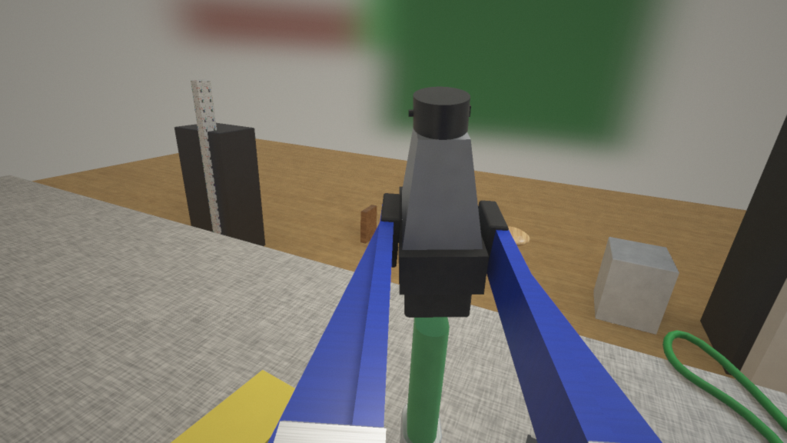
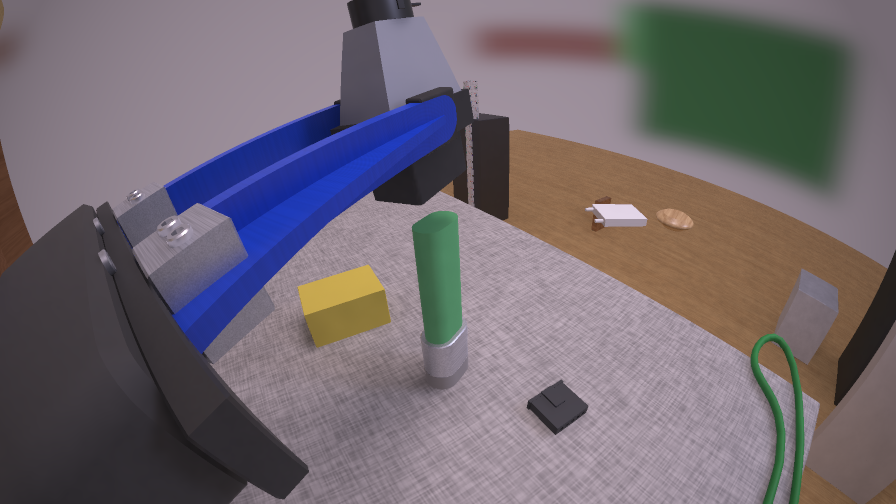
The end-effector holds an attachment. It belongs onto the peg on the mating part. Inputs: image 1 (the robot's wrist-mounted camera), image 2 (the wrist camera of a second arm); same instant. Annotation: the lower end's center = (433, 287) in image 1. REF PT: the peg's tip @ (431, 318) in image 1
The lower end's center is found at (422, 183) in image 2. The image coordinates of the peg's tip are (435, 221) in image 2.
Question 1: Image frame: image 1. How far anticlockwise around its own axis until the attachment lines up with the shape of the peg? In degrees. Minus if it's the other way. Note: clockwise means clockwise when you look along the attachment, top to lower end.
0
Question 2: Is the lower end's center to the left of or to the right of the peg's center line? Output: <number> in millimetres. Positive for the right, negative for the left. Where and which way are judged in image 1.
0
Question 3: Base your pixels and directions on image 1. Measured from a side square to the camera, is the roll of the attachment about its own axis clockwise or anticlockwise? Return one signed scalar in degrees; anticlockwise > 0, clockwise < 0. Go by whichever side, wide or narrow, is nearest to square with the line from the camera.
6
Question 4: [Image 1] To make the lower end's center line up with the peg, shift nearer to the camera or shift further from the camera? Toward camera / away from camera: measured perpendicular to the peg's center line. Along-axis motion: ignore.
Further
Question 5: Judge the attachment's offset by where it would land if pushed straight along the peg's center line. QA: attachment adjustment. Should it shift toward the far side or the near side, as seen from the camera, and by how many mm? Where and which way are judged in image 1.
Far side, 6 mm
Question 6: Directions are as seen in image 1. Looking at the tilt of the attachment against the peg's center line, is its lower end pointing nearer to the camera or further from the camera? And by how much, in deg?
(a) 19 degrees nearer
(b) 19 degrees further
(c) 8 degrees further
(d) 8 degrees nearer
c
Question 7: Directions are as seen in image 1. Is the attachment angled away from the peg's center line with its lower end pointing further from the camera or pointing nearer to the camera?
Further
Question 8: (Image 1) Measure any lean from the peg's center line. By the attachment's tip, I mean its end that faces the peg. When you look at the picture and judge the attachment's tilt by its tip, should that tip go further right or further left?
The tip should go further left.
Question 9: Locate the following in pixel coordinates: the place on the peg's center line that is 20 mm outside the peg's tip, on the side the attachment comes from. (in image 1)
(435, 279)
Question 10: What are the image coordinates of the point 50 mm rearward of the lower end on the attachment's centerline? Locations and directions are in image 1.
(438, 176)
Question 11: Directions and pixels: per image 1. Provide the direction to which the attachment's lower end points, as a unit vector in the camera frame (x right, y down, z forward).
[0.02, 0.87, 0.50]
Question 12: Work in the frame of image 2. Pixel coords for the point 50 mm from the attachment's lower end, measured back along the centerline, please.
(394, 66)
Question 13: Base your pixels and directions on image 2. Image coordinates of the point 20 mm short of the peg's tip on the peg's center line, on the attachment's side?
(432, 179)
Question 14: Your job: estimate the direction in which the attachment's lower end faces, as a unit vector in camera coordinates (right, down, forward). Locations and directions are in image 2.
[0.18, 0.80, 0.57]
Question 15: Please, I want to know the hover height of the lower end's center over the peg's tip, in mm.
20 mm
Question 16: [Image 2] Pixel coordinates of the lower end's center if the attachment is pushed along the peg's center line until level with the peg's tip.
(426, 225)
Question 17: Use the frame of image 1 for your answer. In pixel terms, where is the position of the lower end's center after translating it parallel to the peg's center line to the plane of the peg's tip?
(430, 326)
